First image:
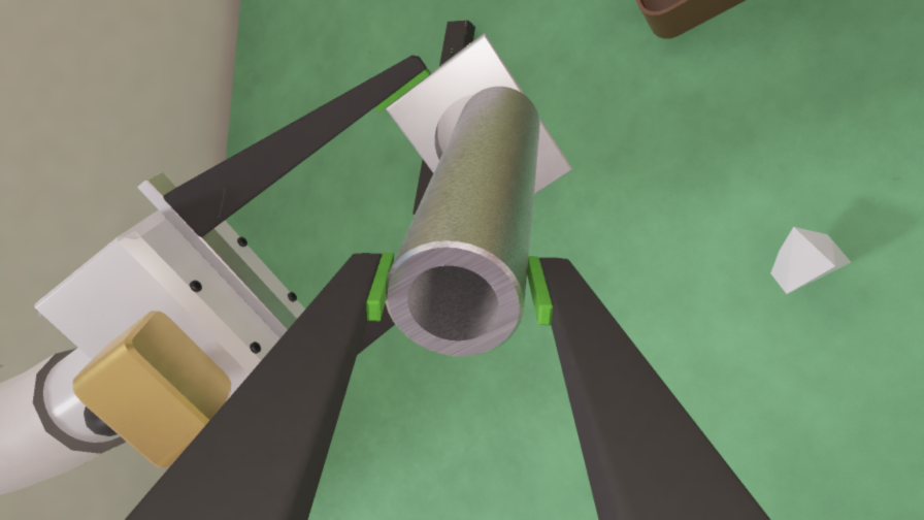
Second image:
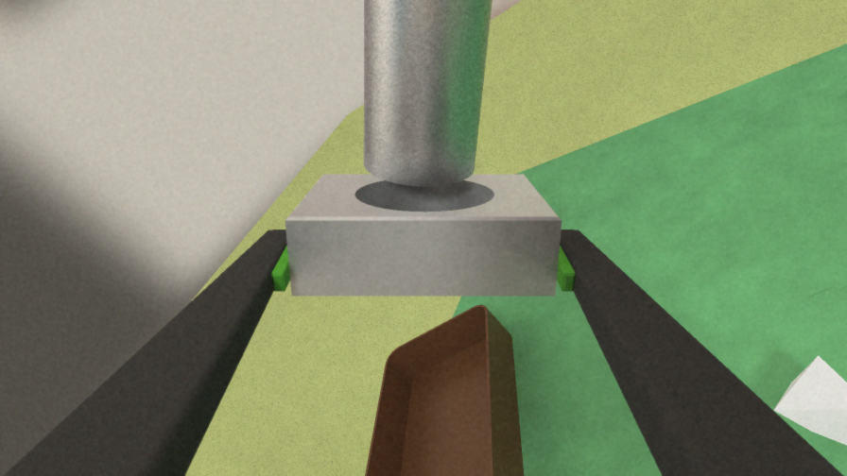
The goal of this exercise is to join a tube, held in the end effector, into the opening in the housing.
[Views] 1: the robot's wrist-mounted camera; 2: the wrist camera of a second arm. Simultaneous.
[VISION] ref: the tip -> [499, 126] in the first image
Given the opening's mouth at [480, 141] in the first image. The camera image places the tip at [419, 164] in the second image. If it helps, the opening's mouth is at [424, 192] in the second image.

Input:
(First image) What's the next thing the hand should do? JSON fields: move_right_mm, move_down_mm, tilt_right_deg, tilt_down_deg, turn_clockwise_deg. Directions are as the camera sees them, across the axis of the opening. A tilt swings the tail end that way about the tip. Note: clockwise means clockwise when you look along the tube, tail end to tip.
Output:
{"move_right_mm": -6.2, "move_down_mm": 6.0, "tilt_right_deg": 6, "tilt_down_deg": -8, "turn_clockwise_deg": 0}

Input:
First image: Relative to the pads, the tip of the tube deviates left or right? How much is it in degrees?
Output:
7° right

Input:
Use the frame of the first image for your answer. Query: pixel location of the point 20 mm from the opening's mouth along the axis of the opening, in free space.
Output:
[480, 154]

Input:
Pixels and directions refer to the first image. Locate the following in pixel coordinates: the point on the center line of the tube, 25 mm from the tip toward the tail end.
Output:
[492, 154]

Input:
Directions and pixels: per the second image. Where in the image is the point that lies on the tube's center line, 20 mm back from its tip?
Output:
[423, 81]

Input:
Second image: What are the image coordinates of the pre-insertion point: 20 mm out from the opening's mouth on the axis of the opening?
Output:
[424, 104]

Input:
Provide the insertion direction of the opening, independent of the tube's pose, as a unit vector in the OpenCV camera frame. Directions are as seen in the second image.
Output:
[0.00, 0.95, 0.32]

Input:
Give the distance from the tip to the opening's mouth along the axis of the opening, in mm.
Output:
5.0

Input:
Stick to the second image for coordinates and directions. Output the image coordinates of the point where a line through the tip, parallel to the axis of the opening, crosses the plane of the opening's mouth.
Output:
[419, 184]

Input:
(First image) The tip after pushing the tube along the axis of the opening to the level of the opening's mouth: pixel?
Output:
[499, 123]
